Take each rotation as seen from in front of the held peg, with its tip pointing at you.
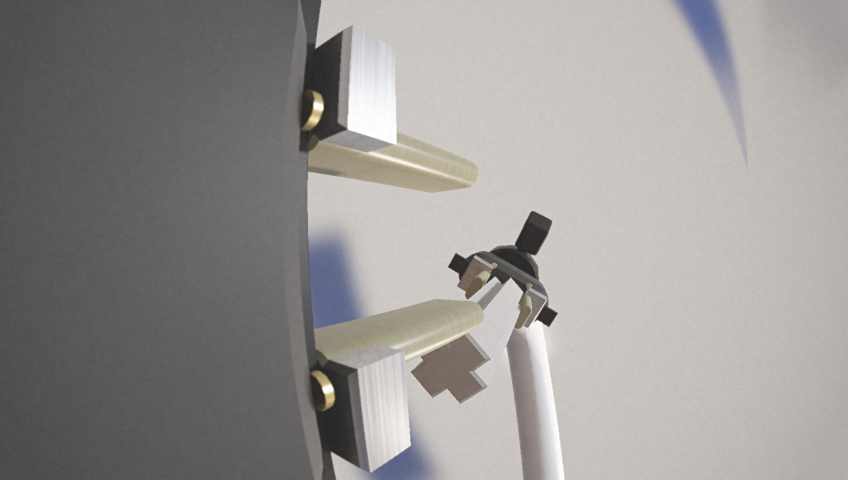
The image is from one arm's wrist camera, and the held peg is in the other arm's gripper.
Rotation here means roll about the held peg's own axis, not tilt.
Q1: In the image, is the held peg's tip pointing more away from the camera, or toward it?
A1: toward
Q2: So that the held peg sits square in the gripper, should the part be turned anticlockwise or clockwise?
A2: anticlockwise
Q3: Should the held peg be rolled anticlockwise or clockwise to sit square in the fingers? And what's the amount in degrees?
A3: anticlockwise, 19 deg
